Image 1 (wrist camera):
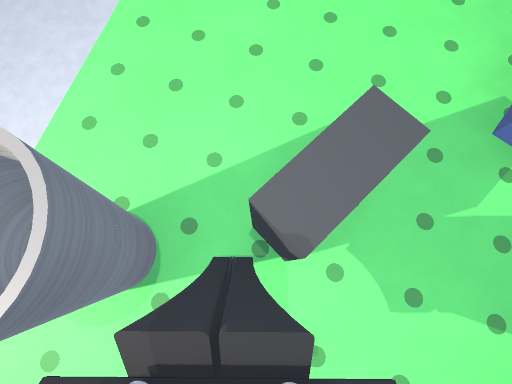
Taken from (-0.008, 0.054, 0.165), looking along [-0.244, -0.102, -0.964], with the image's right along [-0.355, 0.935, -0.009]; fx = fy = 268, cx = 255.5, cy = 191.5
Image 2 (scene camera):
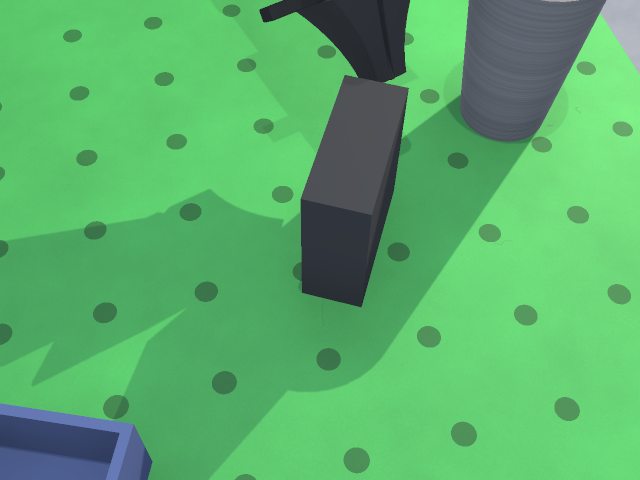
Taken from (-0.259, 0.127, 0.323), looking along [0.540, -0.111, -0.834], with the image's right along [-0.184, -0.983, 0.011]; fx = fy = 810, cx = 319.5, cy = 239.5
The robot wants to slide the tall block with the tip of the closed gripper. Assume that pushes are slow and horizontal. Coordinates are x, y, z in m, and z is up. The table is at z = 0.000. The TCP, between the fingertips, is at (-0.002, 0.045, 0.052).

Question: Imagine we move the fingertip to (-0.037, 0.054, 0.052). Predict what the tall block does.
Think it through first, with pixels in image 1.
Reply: The push goes from (233, 272) to (282, 199).
In image 1, it goes mostly up.
The center of mass is at (320, 190). Projected to the push's height, it's at (328, 180).
The push's line passes left of the center of mass.
Pushing up, left of the center of mass, turns it clockwise.
Answer: It slides, and turns clockwise by about 10° (seen from above).
